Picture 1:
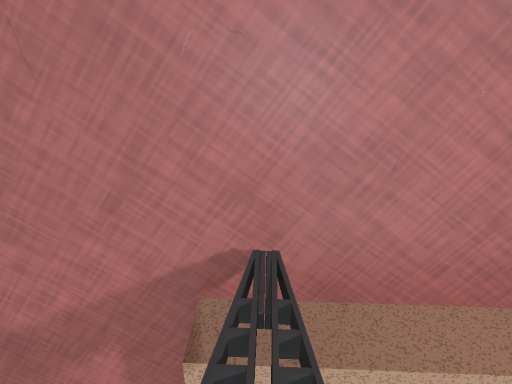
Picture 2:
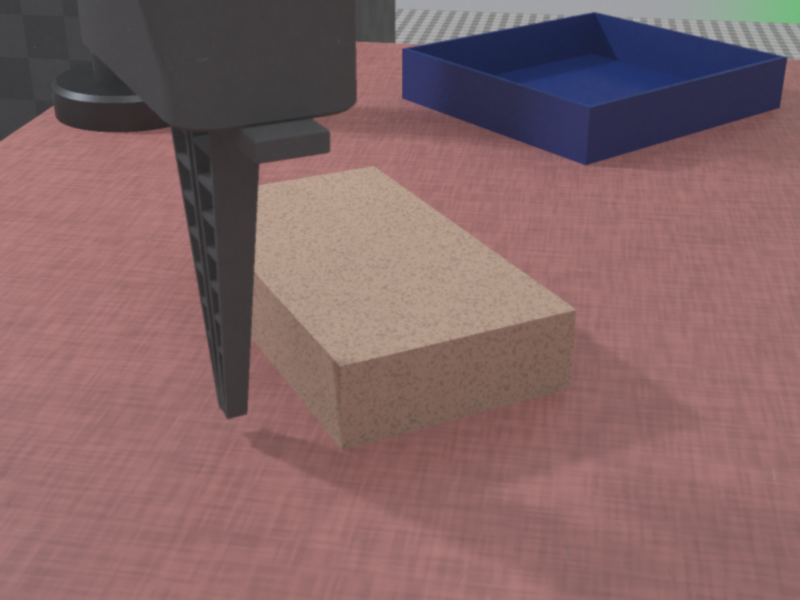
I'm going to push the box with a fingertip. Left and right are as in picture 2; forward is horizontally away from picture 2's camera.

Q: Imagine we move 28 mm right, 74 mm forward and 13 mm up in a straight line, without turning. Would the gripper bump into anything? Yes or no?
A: Yes
